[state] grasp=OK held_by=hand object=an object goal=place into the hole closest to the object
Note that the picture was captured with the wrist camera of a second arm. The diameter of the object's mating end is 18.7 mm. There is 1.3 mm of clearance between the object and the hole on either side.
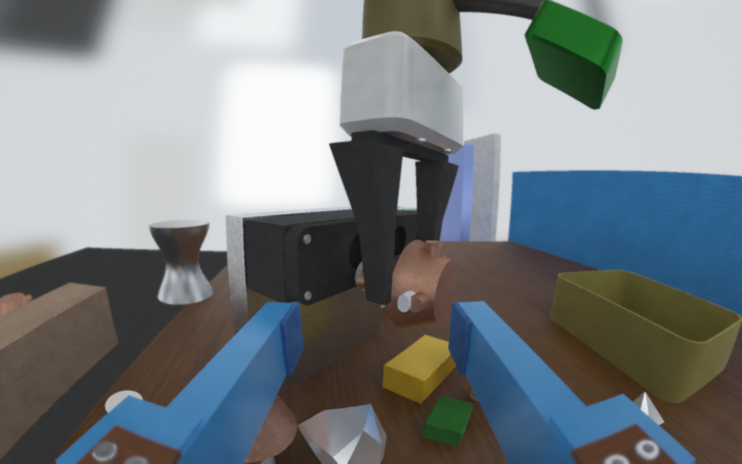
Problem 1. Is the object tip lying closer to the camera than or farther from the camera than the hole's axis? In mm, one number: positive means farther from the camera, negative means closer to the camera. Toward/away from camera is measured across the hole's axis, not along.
+6

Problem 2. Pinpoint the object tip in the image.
(364, 274)

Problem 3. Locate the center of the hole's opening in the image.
(360, 251)

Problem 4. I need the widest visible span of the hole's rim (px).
36 px

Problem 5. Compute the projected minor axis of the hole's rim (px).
21 px

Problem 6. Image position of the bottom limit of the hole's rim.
(357, 269)

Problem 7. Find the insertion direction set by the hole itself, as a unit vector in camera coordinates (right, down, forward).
[-0.83, -0.11, 0.55]

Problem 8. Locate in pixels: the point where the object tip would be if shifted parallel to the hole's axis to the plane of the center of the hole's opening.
(361, 273)
